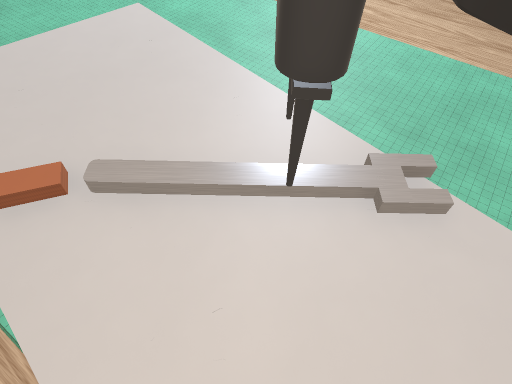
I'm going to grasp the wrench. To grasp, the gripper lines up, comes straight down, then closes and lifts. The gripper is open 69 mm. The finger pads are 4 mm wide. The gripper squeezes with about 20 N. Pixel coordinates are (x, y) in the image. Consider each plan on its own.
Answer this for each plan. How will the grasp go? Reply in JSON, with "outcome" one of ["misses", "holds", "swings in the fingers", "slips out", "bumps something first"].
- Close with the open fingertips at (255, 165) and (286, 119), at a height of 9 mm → {"outcome": "bumps something first"}
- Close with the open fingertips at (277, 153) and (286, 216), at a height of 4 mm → {"outcome": "holds"}
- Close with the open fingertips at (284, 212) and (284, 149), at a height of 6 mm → {"outcome": "holds"}
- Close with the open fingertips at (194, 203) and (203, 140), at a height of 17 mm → {"outcome": "misses"}
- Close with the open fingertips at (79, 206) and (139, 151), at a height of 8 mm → {"outcome": "swings in the fingers"}
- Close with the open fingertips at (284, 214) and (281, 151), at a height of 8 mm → {"outcome": "holds"}
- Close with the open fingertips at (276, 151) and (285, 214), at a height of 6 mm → {"outcome": "holds"}
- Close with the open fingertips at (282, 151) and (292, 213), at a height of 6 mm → {"outcome": "holds"}
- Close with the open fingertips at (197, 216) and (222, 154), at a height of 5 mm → {"outcome": "swings in the fingers"}
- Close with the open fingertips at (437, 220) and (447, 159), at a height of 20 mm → {"outcome": "misses"}
